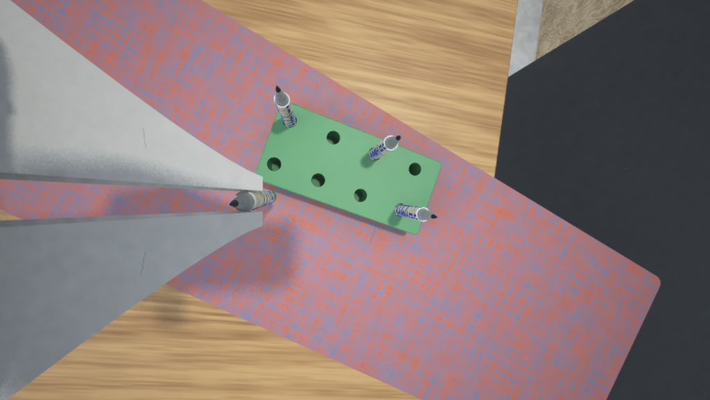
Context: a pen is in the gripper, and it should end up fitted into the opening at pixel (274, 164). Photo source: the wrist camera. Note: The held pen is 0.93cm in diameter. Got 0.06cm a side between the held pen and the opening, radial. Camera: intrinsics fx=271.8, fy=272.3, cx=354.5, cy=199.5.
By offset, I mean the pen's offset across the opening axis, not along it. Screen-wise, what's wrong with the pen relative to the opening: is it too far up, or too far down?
It's too far down on the screen.
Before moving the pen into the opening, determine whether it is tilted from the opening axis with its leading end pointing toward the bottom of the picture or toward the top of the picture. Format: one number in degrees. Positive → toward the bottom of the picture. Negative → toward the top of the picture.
-1.0
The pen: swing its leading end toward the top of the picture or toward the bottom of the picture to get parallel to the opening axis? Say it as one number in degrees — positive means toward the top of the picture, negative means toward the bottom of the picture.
-1.0
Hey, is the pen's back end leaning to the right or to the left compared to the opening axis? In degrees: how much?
1.1° right
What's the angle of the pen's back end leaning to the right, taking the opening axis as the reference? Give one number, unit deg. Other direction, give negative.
1.1
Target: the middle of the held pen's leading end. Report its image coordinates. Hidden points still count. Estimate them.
[269, 196]
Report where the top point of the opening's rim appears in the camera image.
[274, 157]
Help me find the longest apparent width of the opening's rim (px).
14
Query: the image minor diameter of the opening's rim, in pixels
14
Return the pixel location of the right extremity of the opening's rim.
[281, 164]
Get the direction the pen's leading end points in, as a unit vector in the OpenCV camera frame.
[-0.16, -0.04, 0.99]
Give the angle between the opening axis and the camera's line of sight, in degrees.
10.4
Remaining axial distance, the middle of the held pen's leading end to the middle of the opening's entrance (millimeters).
Unclear from nearly end-on: probably 6 to 28 mm. A look from the side would settle it.
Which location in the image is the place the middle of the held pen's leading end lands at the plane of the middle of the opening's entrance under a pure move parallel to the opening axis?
[274, 196]
